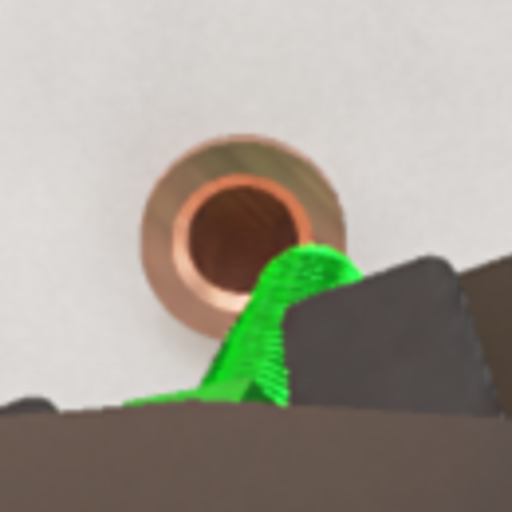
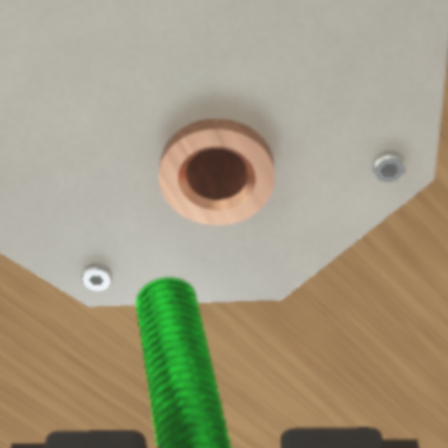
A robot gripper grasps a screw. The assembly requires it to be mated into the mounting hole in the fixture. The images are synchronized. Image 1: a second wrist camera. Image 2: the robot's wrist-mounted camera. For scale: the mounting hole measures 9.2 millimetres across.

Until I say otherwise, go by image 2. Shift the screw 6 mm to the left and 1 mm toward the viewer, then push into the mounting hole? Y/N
No. That move goes the wrong way. Swing the screw's back end 10° to the left, pivoting on its tip. Move the screw 6 mm to the right and 1 mm toward the viewer. Then guide it straight in.
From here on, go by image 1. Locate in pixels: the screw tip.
(315, 298)
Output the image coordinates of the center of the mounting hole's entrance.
(242, 243)
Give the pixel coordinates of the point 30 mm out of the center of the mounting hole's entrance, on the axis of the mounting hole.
(234, 350)
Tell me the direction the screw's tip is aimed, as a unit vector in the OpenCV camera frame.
[0.21, -0.32, 0.92]
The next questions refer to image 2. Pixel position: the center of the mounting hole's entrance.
(216, 179)
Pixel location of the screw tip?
(165, 299)
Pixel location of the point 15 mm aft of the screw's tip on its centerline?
(182, 386)
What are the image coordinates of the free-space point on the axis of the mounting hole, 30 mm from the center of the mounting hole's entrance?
(212, 321)
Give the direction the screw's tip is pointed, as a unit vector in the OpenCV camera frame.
[-0.17, -0.65, 0.74]
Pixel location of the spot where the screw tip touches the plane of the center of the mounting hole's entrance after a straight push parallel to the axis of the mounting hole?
(176, 182)
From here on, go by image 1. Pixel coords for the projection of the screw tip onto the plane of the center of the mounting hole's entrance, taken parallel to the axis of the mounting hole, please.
(310, 214)
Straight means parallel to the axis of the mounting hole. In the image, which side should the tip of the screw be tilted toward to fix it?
Left
